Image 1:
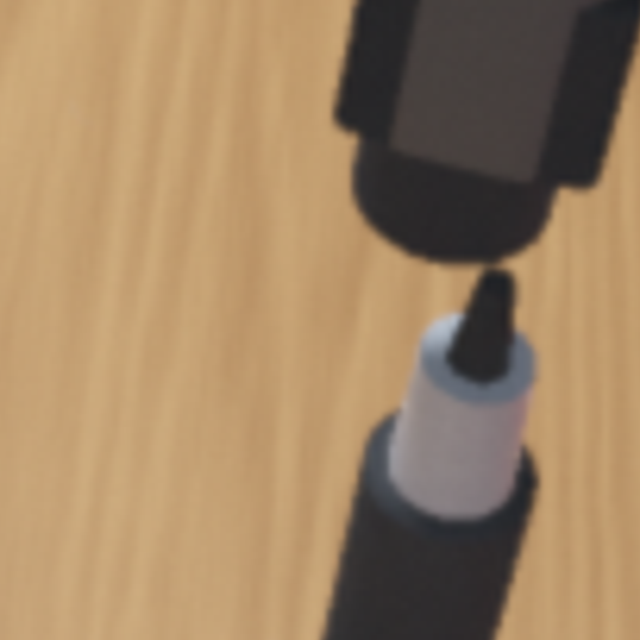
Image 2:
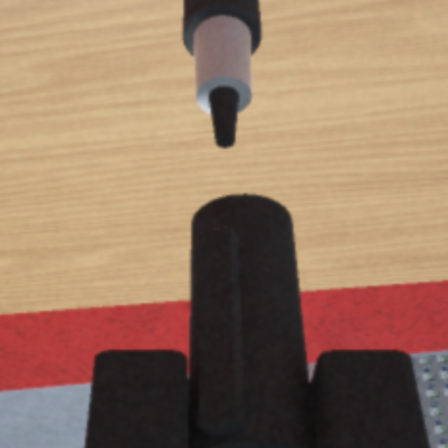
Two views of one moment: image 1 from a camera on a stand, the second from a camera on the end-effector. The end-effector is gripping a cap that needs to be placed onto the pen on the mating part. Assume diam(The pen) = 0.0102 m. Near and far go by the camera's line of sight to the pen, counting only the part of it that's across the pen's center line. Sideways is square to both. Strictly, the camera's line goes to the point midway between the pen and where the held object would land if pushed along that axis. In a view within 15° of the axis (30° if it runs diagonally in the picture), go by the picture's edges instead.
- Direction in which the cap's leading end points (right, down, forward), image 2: [0.00, -0.74, 0.67]
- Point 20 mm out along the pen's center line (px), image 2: (228, 252)
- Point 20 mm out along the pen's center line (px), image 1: (539, 115)
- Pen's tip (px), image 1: (497, 282)
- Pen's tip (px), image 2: (225, 141)
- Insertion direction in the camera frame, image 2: [0.00, -0.74, 0.67]
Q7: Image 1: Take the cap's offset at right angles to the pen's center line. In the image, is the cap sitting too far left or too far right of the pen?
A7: Left
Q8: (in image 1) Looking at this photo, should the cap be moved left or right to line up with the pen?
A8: It should be moved right.
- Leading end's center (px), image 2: (241, 223)
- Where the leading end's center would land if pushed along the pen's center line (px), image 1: (428, 288)
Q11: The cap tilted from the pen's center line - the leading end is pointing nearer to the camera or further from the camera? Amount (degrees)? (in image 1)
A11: 0°
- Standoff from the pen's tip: 11.8 mm
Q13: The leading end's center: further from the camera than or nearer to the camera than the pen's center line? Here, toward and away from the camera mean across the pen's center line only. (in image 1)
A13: Nearer
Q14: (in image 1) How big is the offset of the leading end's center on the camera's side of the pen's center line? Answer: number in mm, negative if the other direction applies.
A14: 2.3
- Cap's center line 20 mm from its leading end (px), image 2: (247, 351)
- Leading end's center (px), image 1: (450, 192)
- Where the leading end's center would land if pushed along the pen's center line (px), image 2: (238, 162)
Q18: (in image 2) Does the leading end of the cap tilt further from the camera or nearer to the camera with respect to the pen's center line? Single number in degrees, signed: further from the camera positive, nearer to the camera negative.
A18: 0
